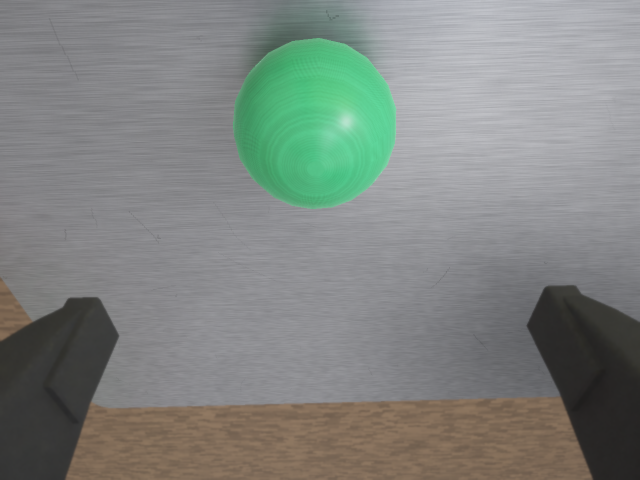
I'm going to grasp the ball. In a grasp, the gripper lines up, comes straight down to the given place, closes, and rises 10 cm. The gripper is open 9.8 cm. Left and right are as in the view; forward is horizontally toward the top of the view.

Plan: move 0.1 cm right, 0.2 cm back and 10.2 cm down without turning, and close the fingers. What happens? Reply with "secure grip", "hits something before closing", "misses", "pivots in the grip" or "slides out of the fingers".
secure grip

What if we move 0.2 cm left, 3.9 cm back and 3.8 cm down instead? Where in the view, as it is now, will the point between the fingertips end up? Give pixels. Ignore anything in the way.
(315, 302)

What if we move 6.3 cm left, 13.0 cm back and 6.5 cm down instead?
(204, 377)

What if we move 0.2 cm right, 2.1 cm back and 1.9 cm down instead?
(326, 308)

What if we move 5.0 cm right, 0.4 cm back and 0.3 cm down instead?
(527, 311)

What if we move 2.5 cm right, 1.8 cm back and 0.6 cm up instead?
(423, 377)

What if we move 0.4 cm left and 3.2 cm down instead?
(306, 225)

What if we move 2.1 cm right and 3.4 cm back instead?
(396, 388)
